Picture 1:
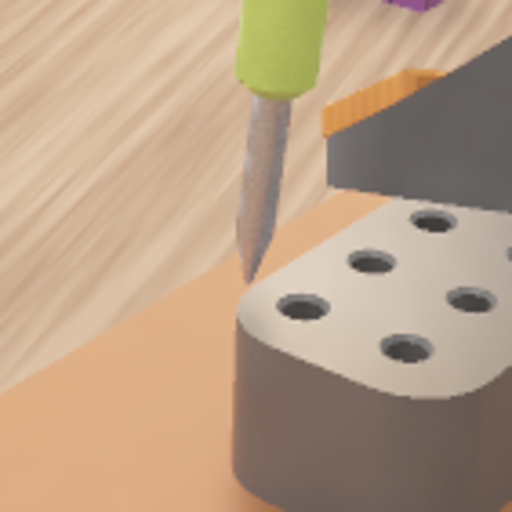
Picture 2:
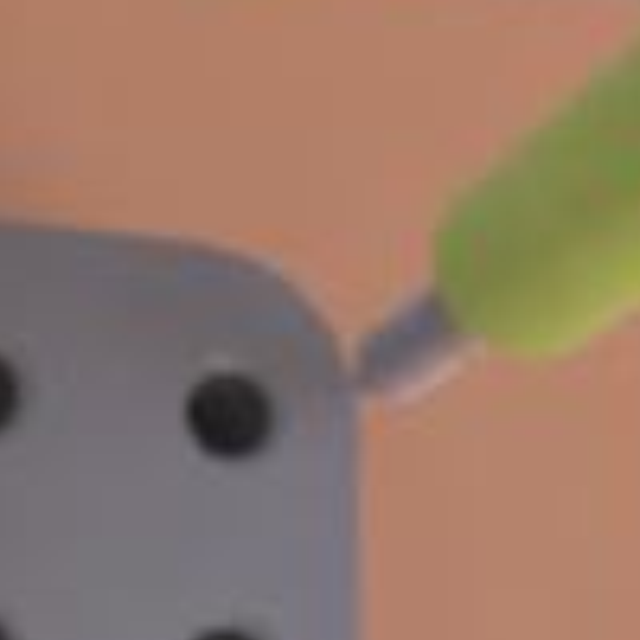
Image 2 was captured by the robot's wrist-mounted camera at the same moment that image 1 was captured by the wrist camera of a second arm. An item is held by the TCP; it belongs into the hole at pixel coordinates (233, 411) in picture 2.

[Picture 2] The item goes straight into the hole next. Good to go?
Not yet. Swing the item's back end 3° right and 3° up in the image, pivoting on its leading end. Move the item 9 mm left and 3 mm down in the image. Then slide it straight in.
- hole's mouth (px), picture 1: [303, 306]
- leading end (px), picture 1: [247, 283]
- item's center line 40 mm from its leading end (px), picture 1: [281, 37]
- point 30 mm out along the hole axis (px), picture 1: [313, 124]
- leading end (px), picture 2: [358, 386]
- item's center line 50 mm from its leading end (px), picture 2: [625, 189]
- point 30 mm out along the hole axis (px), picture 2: [387, 281]
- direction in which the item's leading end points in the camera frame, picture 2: [-0.46, 0.09, 0.88]
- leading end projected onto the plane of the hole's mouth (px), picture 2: [350, 393]
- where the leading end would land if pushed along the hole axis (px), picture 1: [247, 293]
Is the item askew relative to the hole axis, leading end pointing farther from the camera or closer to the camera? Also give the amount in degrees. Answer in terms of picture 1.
closer, 1°
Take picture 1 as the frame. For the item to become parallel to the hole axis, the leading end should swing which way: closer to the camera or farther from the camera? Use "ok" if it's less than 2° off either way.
ok
